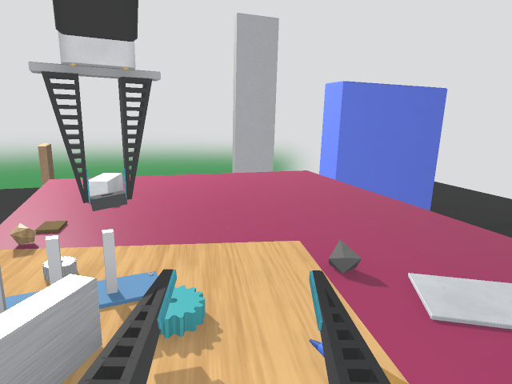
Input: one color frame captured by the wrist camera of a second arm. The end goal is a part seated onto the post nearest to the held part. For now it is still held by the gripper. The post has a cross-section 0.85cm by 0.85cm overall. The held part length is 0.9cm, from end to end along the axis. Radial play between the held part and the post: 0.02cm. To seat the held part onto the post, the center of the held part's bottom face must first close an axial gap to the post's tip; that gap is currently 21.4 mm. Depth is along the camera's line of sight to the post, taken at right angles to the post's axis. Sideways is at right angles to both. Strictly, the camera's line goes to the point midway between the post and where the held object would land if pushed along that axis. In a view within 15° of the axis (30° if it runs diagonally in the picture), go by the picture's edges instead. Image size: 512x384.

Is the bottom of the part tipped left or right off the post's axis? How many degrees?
right, 7.7°
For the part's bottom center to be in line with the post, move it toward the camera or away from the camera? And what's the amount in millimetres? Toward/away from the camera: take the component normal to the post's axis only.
Can't tell exactly from this view: probably between 2 mm toward and 9 mm away. A closer look or another angle would help.
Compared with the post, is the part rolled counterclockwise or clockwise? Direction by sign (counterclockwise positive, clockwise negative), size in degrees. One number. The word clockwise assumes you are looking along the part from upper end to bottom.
+0.2
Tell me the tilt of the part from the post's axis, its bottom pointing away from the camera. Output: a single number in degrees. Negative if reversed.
-6.7
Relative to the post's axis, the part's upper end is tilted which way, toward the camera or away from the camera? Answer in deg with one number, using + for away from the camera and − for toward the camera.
+6.7
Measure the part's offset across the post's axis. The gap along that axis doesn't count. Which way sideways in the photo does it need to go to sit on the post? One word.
left
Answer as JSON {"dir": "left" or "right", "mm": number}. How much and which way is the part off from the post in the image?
{"dir": "right", "mm": 3}
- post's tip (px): (107, 231)
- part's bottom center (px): (109, 205)
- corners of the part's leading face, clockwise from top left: (91, 207), (124, 200), (127, 204), (92, 211)
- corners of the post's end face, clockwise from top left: (101, 230), (112, 228), (113, 232), (102, 233)
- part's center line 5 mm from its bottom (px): (108, 199)
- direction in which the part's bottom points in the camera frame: [0.14, 0.98, 0.17]
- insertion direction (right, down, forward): [-0.03, 0.97, 0.22]
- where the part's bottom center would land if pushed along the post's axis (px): (111, 230)
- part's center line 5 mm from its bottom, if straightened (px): (109, 199)
